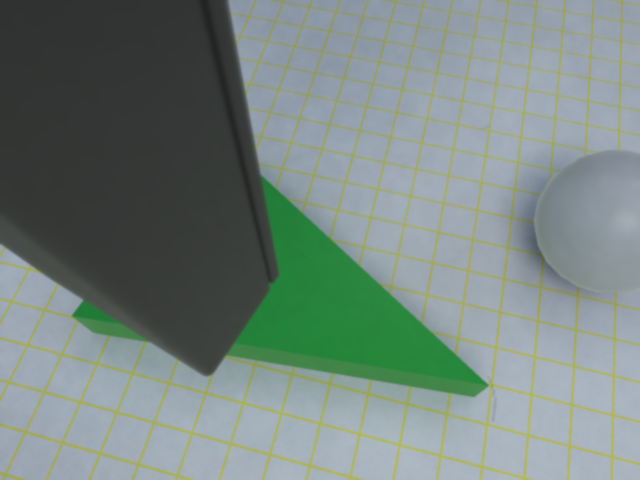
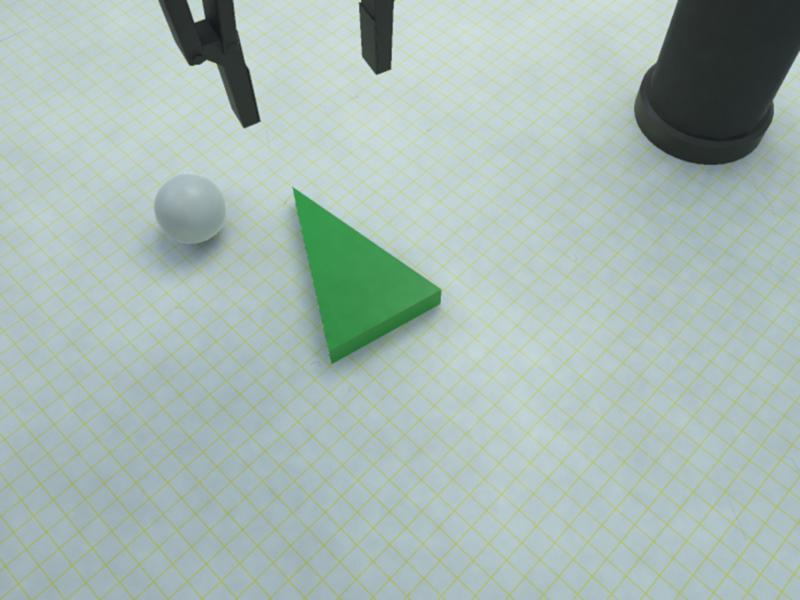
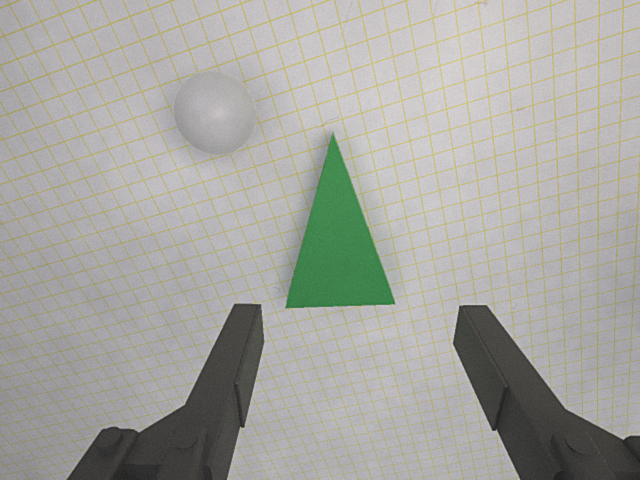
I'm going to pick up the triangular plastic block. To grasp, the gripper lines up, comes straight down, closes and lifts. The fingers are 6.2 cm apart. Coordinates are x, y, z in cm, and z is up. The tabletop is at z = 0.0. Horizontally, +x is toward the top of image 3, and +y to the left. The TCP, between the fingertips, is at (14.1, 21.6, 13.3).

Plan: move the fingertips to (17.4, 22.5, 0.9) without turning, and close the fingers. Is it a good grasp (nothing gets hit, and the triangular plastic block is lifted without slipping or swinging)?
Yes.

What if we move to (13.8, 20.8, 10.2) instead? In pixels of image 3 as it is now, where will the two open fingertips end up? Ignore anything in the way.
(295, 281) and (450, 282)

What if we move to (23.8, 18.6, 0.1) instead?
(346, 23) and (462, 22)

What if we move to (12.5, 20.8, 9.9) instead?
(297, 304) and (444, 305)

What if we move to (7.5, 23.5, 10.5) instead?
(240, 400) and (373, 402)
